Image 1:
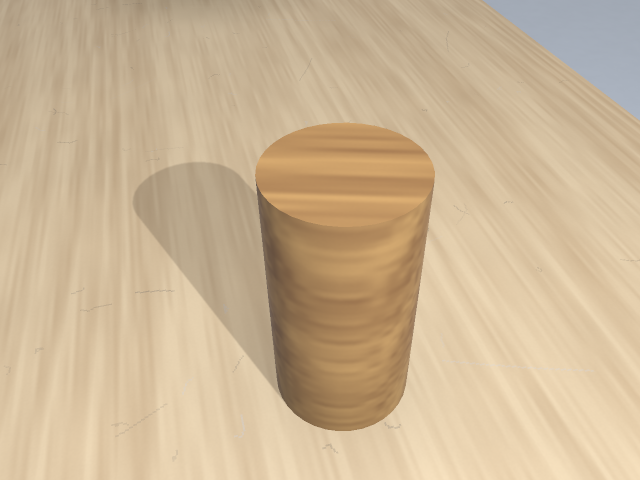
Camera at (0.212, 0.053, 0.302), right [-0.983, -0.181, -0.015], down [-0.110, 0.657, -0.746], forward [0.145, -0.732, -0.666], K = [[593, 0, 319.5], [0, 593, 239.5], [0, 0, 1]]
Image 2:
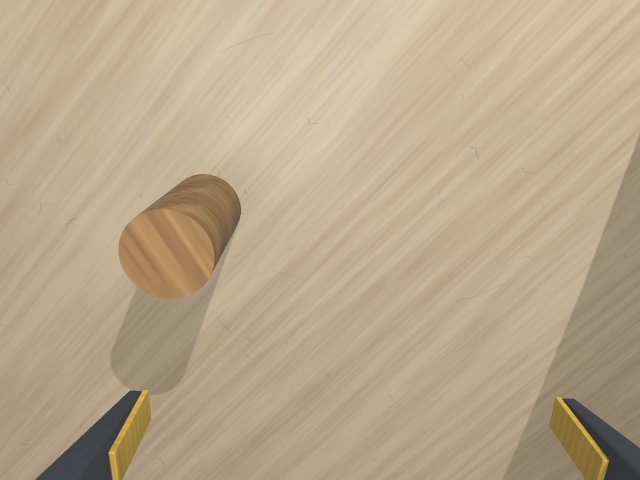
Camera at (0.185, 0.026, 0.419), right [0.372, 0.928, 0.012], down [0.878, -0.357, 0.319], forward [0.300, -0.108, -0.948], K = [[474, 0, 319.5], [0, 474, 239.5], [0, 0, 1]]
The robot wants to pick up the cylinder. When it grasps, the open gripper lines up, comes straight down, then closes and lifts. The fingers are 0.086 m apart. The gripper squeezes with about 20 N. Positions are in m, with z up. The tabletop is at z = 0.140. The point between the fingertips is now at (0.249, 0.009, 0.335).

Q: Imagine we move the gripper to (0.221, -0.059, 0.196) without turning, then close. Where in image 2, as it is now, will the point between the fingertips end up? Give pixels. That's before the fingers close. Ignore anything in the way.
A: (180, 221)

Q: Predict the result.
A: It's held firmly, and lifts cleanly.
